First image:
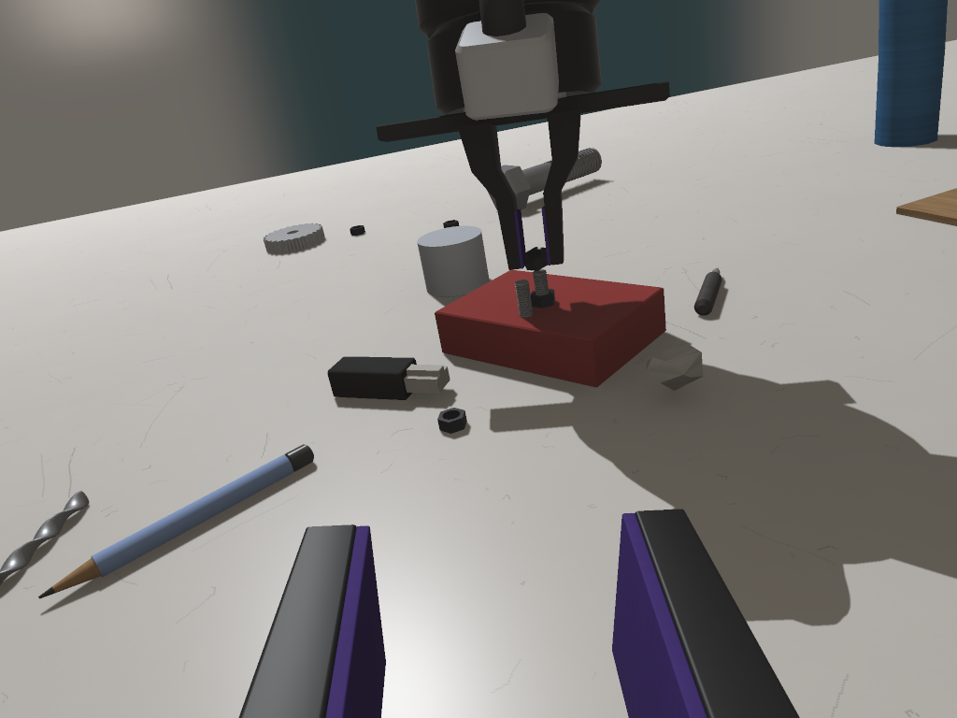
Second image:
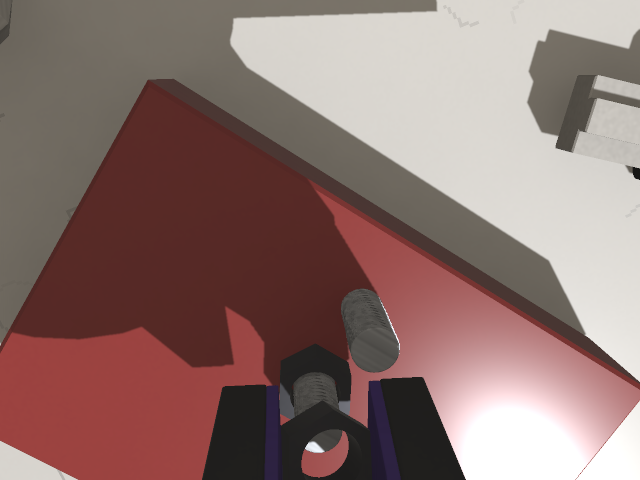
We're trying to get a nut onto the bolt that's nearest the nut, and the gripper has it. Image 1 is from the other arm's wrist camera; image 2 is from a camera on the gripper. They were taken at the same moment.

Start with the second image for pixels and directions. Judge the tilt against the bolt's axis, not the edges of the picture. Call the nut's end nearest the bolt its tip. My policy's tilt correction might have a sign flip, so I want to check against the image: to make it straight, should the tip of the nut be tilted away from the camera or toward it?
The tip should be tilted toward the camera.
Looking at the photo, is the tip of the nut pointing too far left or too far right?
It's pointing too far left.
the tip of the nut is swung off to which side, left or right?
left
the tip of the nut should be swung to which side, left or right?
right
